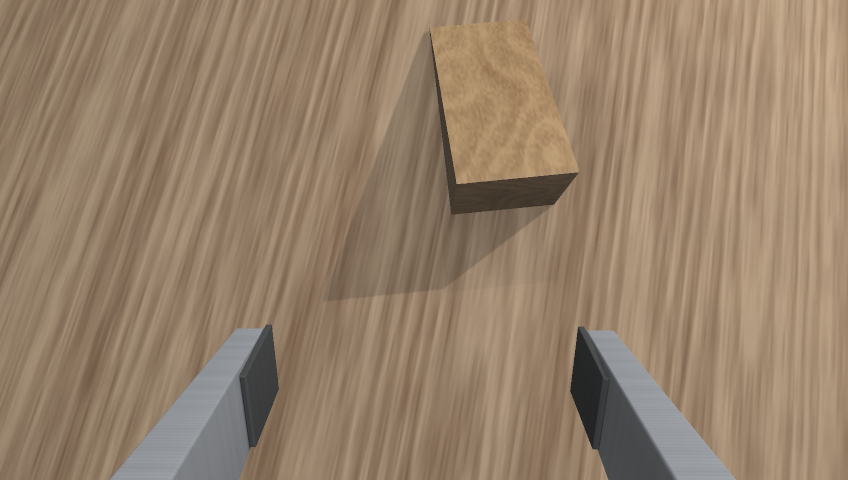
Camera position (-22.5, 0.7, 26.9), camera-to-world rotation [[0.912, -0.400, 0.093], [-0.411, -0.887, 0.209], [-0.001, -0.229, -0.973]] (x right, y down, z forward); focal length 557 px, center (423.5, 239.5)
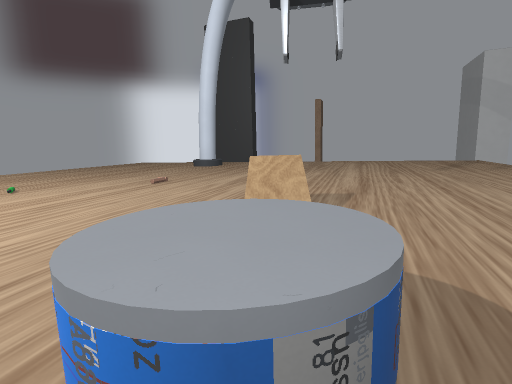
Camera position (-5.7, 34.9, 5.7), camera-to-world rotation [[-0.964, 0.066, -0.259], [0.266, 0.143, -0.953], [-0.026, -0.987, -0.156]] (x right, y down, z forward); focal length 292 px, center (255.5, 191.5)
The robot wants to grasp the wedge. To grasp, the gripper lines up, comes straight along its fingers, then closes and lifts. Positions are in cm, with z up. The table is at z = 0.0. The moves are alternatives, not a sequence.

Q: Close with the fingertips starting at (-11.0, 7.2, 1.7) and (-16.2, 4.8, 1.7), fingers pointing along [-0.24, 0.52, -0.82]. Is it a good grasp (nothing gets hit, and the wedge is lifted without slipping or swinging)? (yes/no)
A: no

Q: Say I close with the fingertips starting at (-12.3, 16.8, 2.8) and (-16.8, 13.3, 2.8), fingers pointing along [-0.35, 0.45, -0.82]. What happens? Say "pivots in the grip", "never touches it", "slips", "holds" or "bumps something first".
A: never touches it
